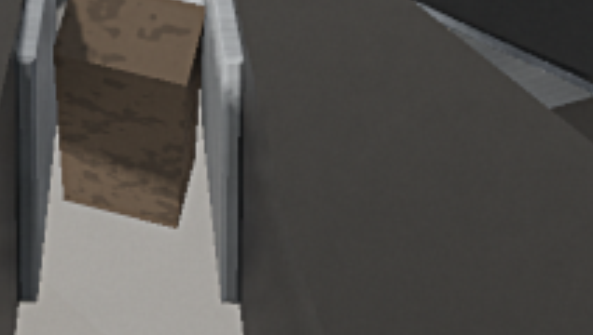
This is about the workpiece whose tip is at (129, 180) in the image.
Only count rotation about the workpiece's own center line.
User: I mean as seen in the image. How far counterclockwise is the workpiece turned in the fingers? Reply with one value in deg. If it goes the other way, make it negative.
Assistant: -14.3
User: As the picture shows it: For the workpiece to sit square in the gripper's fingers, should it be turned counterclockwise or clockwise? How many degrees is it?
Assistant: counterclockwise, 14.3°
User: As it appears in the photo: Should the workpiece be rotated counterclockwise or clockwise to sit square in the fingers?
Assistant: counterclockwise
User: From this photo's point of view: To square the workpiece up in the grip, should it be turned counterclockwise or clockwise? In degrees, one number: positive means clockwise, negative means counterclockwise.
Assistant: -14.3
